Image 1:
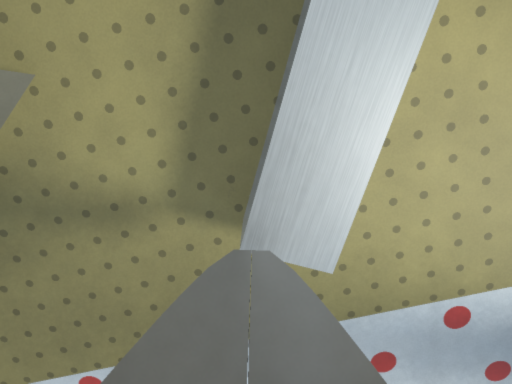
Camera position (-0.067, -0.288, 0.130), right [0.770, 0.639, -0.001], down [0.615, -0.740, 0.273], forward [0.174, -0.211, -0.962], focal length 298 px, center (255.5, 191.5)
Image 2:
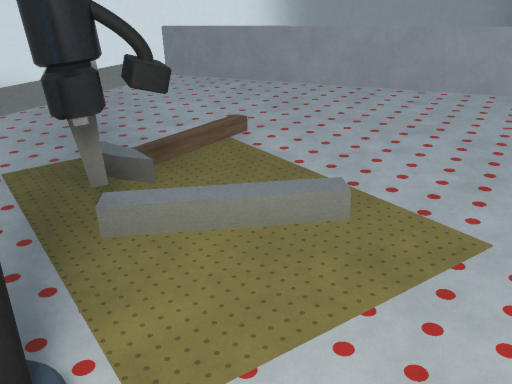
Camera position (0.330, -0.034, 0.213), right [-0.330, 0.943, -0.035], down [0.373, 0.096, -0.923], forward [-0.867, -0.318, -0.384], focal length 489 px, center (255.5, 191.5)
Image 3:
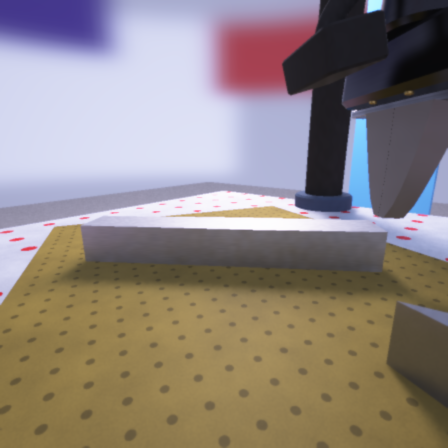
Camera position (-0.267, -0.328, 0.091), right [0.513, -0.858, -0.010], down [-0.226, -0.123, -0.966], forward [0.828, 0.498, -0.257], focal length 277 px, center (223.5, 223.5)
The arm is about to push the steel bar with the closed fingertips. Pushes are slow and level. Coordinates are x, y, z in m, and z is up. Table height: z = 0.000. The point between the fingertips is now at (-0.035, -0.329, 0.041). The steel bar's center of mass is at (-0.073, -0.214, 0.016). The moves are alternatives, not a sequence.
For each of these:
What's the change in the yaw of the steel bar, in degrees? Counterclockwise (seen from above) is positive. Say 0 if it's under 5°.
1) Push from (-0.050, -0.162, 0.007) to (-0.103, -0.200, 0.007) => 26
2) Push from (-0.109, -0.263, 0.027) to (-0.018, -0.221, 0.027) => 33
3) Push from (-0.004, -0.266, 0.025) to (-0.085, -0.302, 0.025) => -30
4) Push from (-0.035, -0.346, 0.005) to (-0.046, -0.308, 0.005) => 0
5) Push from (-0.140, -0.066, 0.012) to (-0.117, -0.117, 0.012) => 0
